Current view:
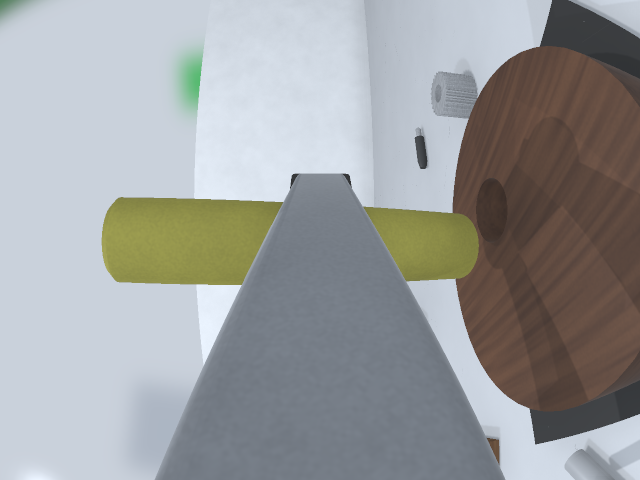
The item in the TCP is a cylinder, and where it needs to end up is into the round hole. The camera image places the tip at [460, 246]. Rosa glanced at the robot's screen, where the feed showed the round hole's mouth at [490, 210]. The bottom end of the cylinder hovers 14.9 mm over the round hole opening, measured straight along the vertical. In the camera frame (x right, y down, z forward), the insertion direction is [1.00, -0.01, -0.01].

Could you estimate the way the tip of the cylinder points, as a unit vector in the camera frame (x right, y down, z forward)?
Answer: [0.96, 0.02, 0.29]
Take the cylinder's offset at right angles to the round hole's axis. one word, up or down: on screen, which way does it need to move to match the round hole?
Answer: up
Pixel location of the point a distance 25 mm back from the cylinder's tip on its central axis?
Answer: [401, 245]
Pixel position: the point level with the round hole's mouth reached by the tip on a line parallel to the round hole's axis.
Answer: [495, 245]
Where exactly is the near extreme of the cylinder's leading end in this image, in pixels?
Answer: [478, 247]
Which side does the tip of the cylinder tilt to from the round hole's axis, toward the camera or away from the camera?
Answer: away
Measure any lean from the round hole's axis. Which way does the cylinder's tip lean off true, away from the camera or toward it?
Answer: Away
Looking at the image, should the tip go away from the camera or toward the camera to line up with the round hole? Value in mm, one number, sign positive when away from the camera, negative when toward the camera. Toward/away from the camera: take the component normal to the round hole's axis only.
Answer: +3.9
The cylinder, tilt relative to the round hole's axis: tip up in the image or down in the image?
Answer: down
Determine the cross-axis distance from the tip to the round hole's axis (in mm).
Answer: 13.7
